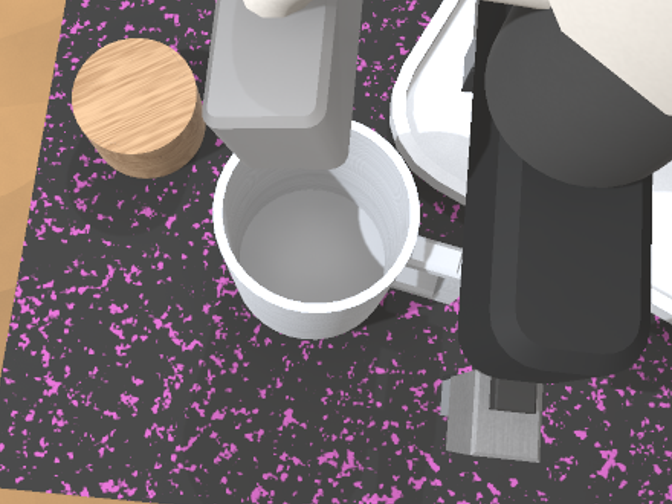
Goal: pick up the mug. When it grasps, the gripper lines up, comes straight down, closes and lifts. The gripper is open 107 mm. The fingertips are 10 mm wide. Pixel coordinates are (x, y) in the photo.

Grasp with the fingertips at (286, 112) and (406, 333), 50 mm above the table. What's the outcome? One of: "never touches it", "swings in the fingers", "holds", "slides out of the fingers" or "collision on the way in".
holds
